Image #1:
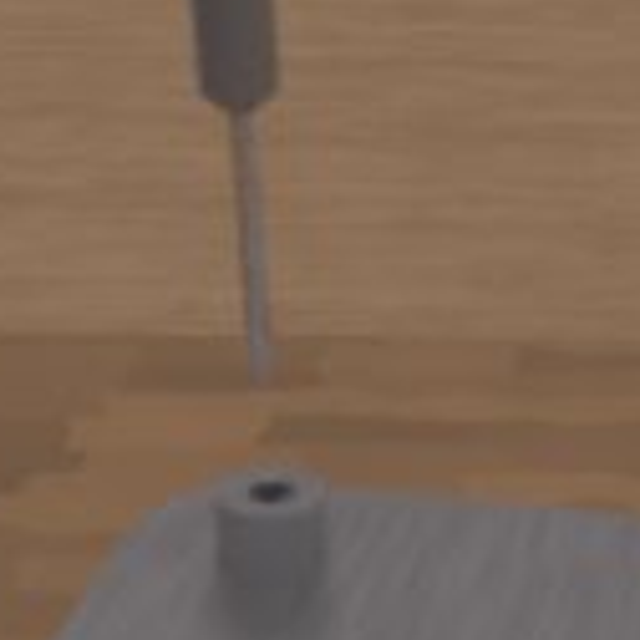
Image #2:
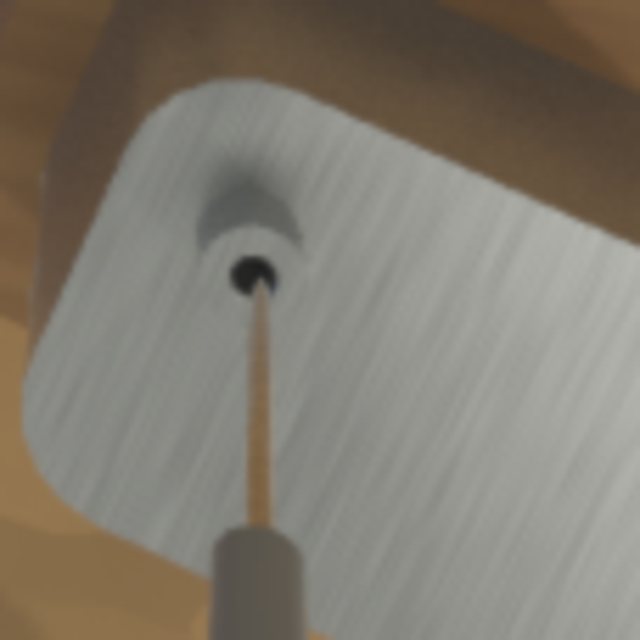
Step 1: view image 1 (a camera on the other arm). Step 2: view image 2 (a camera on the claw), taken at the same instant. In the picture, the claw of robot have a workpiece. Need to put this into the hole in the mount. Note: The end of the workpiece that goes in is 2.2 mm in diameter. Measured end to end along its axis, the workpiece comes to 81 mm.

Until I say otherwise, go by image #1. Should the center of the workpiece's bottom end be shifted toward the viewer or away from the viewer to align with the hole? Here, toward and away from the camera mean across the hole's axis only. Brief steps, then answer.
Image #1: tip at (262, 388), hole at (270, 490)
Image #2: tip at (261, 278), hole at (253, 278)
Let g be the gap along the axis, d the offset away from image #1's camera, and s the offset to the right in image #1
s ≈ -0.5 mm
In image #1 it looks 9.0 mm out along the axis: 0.9 g + 0.44 d = 9.0
In image #2 it looks 0.0 mm out along the axis: 0.5 g - 0.84 d + 0.22 s = 0.0
Solving: g = 7.8 mm, d = 4.5 mm
Final answer: Toward
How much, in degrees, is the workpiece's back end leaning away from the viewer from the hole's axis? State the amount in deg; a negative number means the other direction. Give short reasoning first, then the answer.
If it were straight, the workpiece would be seen about 66° from end-on
It's seen about 57° from end-on
Its back end leans 66 - 57 = 9° toward the viewer, so its tip points away from the viewer
Final answer: -9
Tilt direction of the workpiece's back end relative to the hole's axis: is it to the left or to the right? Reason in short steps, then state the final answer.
Tip at (262, 388)
30 mm back along its center line: (239, 83)
If it were straight, that would be at (257, 61)
The difference has a component of 18.4 px to the left
At about 12.04 px/mm, that's 18.4 / 12.04 = 1.5 mm
Its back end leans asin(1.5 / 30) = 3° that way, so its tip points to the right
Final answer: Left
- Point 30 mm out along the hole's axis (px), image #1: (265, 166)
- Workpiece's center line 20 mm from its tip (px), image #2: (259, 458)
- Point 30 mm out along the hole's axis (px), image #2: (280, 497)
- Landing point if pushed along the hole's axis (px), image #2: (255, 231)
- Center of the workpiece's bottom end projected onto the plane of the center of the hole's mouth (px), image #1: (264, 468)
